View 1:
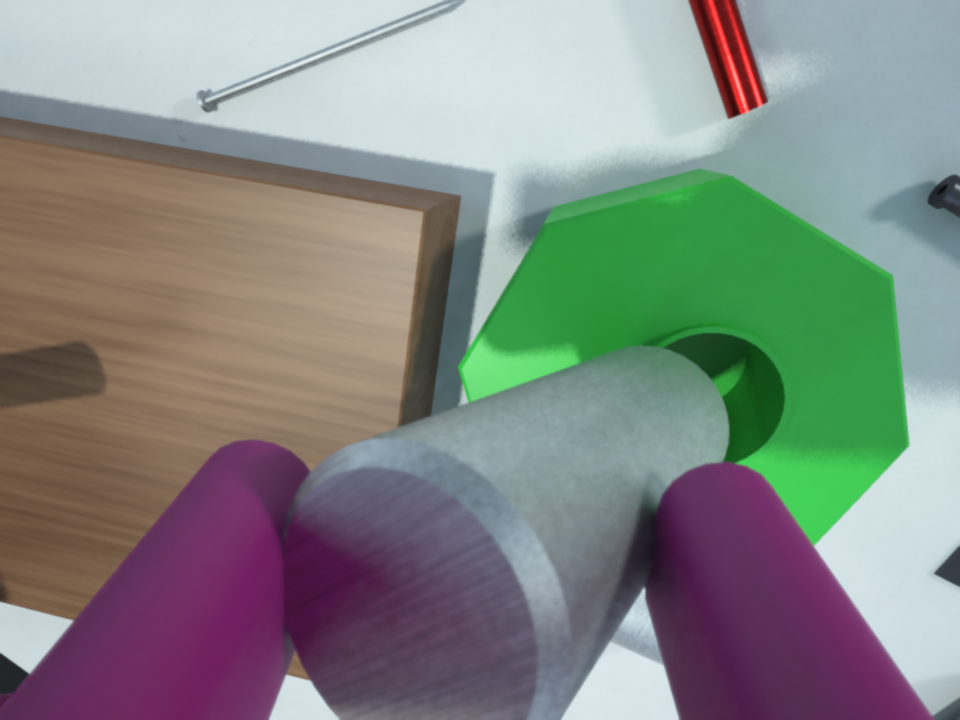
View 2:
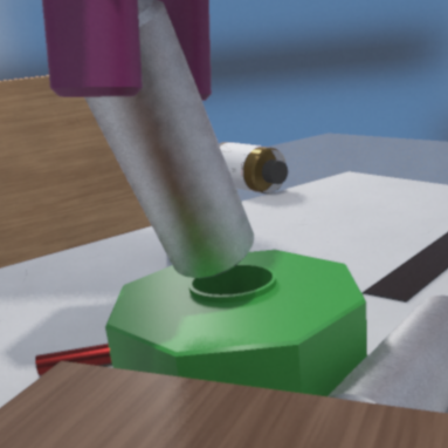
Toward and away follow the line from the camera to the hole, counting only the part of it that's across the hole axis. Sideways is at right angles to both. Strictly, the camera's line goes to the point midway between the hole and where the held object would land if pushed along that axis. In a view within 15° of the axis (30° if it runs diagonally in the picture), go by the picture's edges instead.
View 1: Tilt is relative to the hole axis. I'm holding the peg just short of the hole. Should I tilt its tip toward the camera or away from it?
Toward the camera.

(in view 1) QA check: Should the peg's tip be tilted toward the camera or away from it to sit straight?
The tip should be tilted 16° toward the camera.

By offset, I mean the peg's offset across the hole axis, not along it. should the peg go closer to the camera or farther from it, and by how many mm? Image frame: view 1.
farther from the camera, 6.1 mm

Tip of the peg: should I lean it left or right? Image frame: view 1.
Left.

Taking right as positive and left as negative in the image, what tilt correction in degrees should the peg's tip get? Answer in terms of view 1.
-15°

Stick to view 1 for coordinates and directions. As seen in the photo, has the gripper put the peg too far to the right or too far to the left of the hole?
It has put it too far to the left.
